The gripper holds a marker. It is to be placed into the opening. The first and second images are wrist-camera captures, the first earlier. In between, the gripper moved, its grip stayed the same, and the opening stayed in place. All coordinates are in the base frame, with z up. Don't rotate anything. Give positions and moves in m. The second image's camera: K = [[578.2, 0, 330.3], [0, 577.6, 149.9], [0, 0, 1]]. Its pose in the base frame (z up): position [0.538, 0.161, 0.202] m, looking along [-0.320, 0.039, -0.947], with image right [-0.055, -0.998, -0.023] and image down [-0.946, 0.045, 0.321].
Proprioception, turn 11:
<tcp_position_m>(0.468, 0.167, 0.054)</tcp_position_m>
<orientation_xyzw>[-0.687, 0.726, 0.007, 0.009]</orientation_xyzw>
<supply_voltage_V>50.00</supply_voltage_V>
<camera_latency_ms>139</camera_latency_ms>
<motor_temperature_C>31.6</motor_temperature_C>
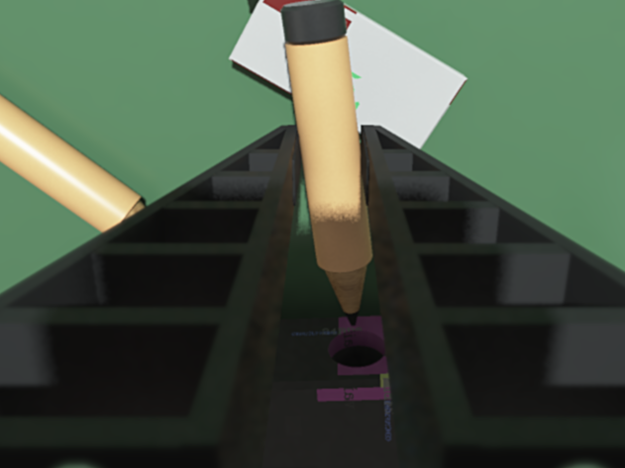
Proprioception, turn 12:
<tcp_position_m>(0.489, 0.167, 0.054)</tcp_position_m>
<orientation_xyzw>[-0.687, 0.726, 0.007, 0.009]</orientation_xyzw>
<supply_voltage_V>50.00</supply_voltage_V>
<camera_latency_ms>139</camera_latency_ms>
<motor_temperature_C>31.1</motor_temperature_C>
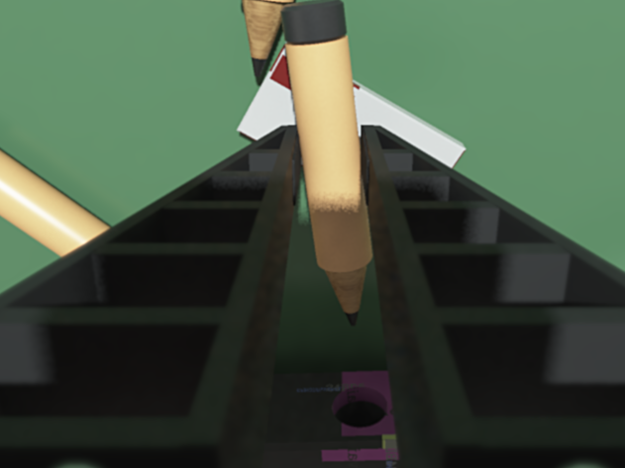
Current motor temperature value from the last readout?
31.1 C

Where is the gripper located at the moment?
(0.489, 0.167, 0.054)

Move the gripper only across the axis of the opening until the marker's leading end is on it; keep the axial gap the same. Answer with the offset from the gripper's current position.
(0.000, -0.001, 0.001)

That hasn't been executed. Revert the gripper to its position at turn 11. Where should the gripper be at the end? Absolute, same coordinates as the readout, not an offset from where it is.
(0.468, 0.167, 0.054)
